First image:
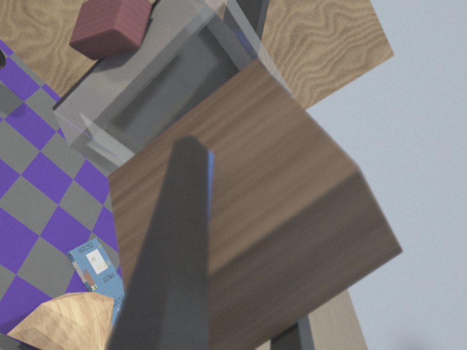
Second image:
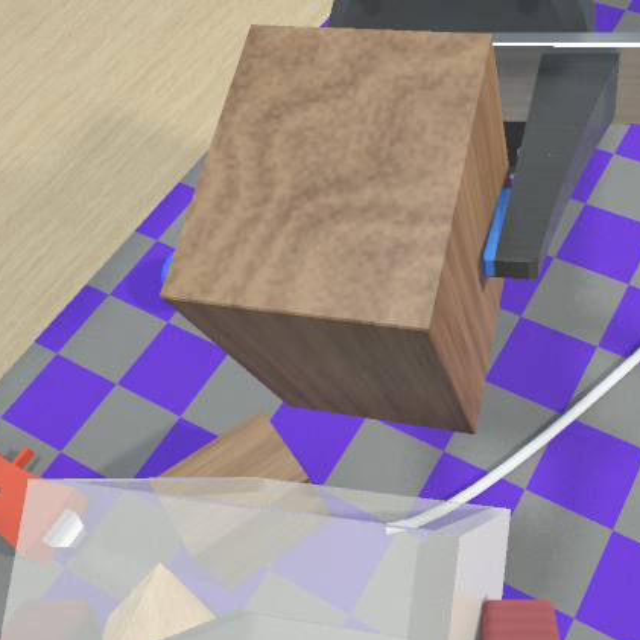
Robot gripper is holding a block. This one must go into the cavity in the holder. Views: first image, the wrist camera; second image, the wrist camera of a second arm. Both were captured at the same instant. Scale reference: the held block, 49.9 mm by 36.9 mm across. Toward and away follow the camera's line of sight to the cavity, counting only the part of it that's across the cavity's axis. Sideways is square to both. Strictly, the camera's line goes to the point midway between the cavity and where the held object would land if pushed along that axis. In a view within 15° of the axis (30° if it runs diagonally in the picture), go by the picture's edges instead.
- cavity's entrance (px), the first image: [198, 118]
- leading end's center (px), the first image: [217, 158]
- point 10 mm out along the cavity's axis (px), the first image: [212, 130]
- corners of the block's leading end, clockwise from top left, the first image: [107, 176], [255, 58], [309, 142], [188, 232]
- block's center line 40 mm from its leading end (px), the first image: [272, 265]
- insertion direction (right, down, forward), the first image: [-0.51, -0.50, 0.70]
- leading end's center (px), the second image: [342, 377]
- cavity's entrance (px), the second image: [325, 497]
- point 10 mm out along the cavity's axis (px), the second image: [334, 430]
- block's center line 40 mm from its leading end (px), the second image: [395, 161]
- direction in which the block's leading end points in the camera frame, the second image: [-0.19, 0.93, -0.31]
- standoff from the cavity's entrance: 18.5 mm
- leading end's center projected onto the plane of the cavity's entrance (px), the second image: [327, 495]
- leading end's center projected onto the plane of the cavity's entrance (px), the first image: [190, 131]
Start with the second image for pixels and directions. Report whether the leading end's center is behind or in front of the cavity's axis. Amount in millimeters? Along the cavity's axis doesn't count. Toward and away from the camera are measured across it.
behind, 5.3 mm
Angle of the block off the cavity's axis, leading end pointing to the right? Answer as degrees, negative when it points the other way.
-6
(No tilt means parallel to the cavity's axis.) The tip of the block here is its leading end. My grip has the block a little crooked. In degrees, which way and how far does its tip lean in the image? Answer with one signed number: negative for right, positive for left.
6°
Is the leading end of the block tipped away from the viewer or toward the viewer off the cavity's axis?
toward
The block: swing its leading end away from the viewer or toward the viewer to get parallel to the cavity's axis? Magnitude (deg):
away, 10°
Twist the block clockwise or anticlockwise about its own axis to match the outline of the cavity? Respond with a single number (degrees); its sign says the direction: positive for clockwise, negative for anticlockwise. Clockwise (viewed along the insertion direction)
-1
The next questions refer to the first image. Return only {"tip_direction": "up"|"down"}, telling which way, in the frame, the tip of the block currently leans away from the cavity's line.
{"tip_direction": "up"}
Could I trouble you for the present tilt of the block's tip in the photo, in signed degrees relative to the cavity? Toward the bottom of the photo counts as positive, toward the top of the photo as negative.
-12°
